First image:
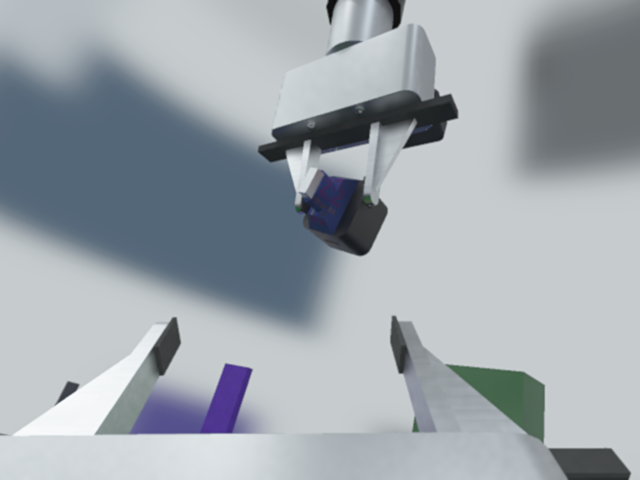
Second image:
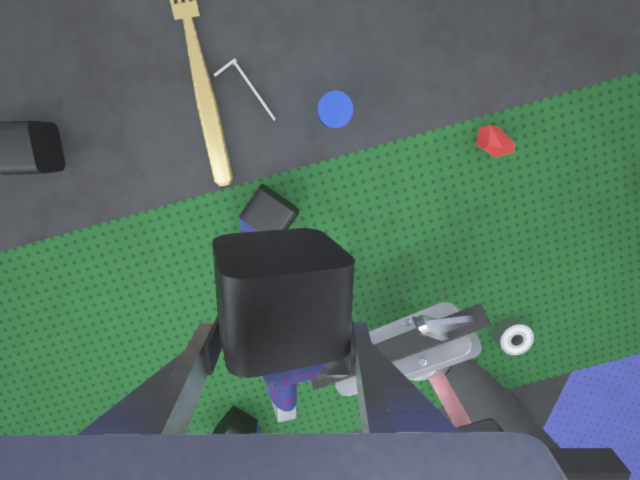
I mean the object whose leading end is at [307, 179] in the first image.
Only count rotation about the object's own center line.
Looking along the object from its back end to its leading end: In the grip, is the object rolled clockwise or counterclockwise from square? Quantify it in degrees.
Counterclockwise, 19.1°

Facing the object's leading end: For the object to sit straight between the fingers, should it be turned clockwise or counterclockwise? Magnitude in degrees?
Counterclockwise, 19.1°

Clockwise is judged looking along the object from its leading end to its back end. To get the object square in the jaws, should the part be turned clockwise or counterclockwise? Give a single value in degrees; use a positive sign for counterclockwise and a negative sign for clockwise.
19.1
